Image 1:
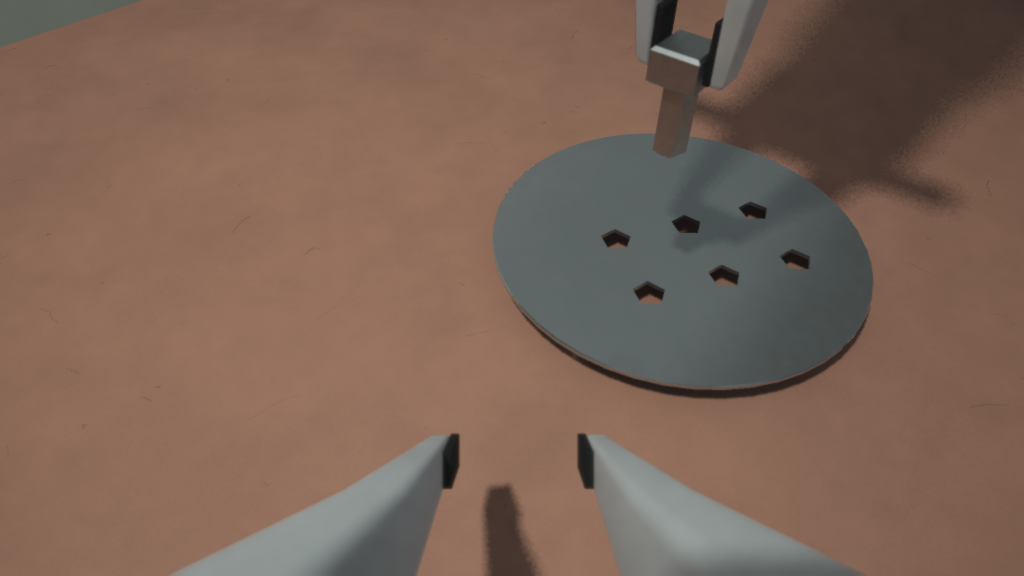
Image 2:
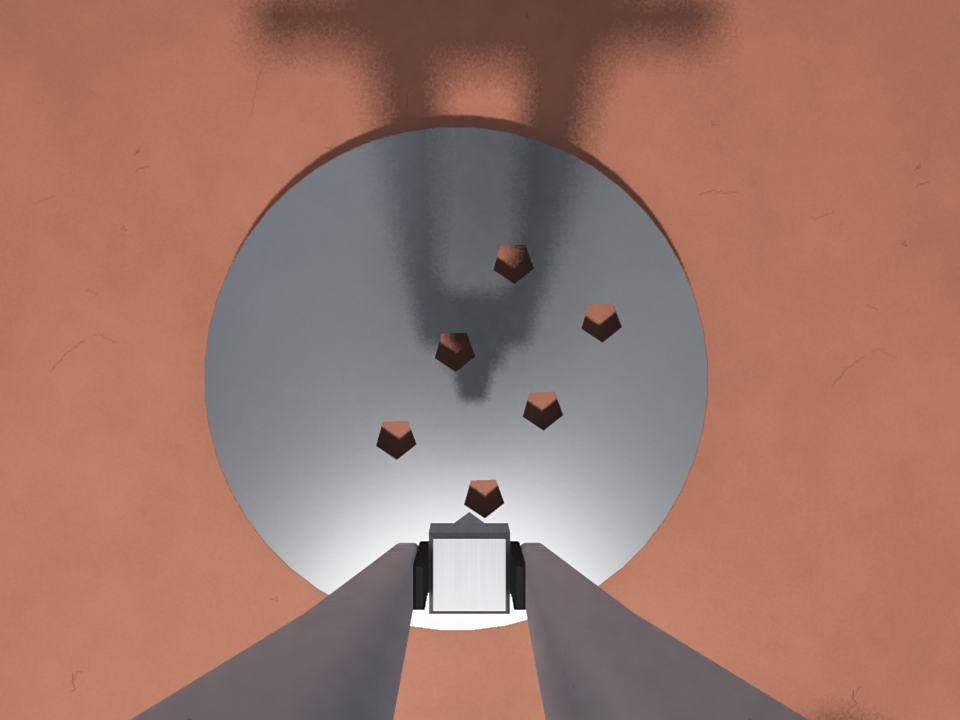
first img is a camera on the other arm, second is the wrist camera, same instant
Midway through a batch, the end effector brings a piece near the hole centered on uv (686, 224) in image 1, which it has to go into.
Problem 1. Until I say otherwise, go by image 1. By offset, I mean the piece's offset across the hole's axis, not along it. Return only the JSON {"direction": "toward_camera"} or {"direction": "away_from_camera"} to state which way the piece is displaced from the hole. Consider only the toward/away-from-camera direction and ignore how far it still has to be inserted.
{"direction": "toward_camera"}
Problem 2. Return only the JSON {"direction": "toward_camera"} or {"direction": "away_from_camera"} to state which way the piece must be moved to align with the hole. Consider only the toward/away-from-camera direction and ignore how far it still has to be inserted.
{"direction": "away_from_camera"}
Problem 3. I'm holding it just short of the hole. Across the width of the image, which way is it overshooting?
To the left.
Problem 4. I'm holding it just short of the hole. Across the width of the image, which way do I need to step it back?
To the right.
